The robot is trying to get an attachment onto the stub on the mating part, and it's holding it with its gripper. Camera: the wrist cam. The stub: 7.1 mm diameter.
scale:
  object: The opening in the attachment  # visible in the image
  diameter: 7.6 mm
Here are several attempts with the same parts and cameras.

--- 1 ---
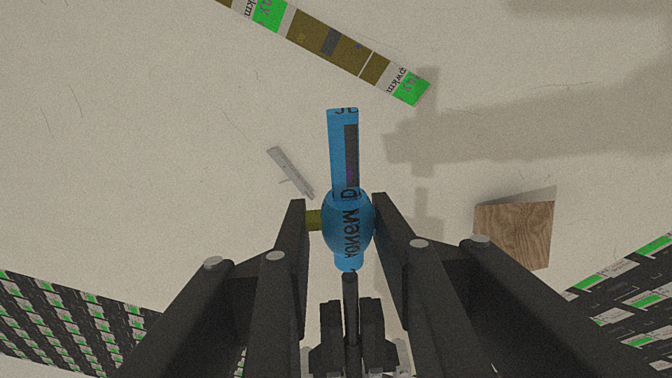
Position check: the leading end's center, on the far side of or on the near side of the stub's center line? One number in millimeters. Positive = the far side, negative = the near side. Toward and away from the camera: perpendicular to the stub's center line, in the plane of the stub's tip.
0.0
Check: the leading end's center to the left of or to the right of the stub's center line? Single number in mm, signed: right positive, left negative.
0.0
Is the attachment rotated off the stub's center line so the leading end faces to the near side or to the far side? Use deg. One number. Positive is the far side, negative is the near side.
0
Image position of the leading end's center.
(349, 261)
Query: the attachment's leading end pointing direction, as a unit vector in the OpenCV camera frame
[0.05, 0.80, 0.60]

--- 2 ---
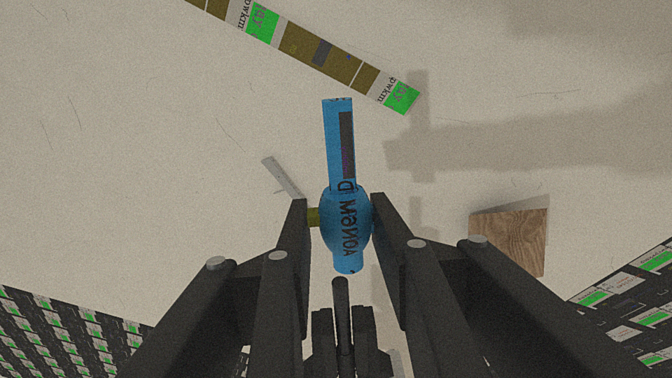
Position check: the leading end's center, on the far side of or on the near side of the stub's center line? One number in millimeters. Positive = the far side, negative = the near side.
-1.8
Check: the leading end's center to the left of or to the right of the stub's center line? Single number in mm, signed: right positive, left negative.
+4.0
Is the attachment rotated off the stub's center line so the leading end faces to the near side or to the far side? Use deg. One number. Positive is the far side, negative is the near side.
-7
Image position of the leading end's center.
(348, 264)
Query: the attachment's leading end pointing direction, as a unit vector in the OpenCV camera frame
[0.07, 0.89, 0.45]

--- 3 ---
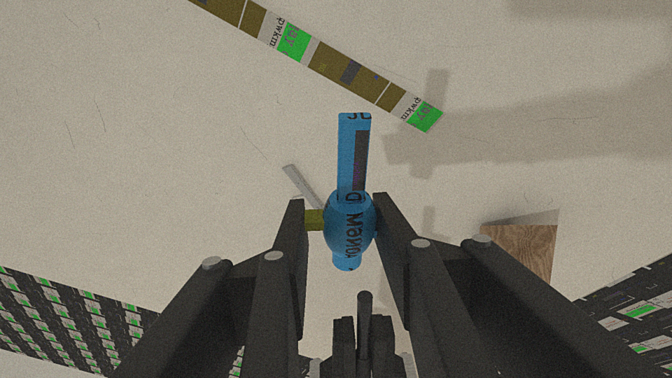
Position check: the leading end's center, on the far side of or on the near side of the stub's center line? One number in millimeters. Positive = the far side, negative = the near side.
0.0
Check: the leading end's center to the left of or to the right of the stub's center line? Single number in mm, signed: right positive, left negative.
-7.8
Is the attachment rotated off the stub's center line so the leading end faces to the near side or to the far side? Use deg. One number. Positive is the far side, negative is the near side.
+3
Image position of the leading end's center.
(346, 259)
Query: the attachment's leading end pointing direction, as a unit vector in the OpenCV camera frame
[-0.02, 0.76, 0.64]

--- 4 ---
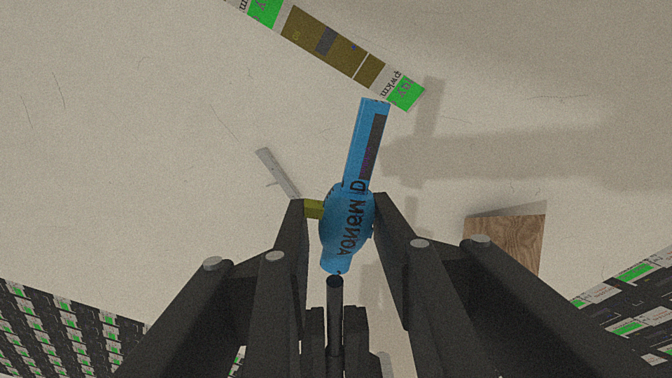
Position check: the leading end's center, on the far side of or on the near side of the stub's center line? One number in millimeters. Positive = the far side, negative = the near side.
+1.7
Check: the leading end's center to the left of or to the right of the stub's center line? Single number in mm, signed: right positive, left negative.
-0.2
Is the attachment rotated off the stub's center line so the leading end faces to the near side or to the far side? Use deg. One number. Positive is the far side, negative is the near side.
-10
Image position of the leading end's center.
(334, 265)
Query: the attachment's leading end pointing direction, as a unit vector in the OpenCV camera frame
[-0.21, 0.89, 0.40]
